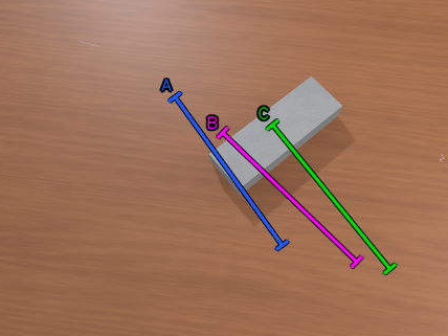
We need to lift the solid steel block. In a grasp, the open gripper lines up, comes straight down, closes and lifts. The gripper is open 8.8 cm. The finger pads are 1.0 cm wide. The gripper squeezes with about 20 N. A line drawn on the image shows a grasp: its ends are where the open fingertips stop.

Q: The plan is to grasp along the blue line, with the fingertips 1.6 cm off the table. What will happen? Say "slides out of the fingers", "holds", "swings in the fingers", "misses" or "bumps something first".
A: misses
